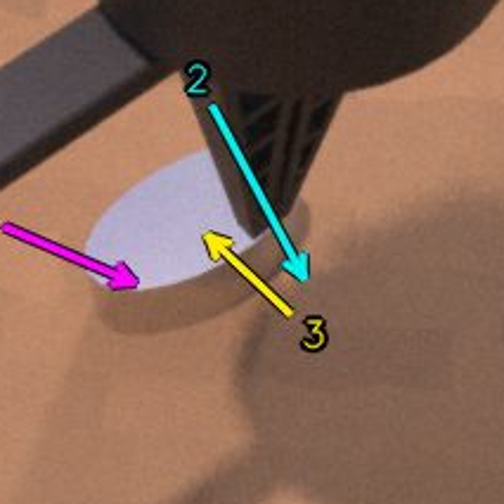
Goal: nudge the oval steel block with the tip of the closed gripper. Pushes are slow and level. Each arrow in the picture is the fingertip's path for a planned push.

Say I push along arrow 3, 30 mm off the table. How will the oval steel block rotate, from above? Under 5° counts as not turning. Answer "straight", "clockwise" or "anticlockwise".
straight
